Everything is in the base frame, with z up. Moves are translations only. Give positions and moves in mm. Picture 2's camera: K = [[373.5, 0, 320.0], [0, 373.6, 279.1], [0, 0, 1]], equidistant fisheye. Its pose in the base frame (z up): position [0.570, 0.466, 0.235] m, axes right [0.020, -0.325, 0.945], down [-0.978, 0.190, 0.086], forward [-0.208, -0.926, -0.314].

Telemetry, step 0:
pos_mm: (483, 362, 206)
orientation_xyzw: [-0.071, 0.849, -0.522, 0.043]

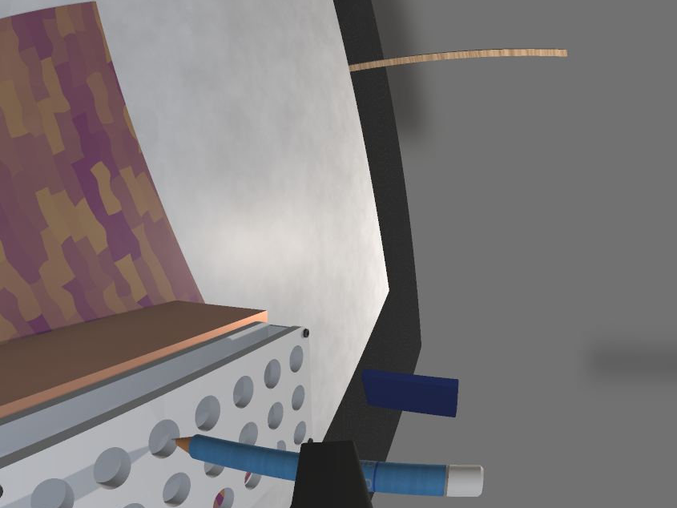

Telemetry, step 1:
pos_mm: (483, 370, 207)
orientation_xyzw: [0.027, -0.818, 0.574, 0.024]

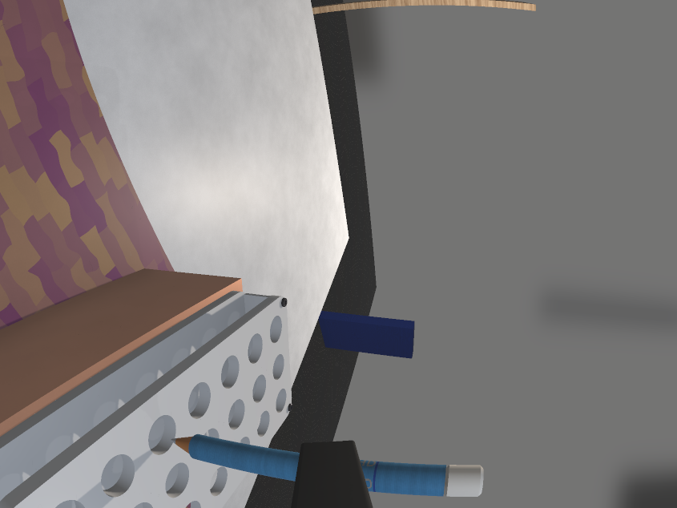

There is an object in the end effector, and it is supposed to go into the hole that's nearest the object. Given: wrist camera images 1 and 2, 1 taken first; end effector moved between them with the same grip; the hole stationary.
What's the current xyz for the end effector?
(483, 370, 207)
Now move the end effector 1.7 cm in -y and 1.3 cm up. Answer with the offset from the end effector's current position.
(0, -17, 13)
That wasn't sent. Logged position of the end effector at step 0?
(483, 362, 206)
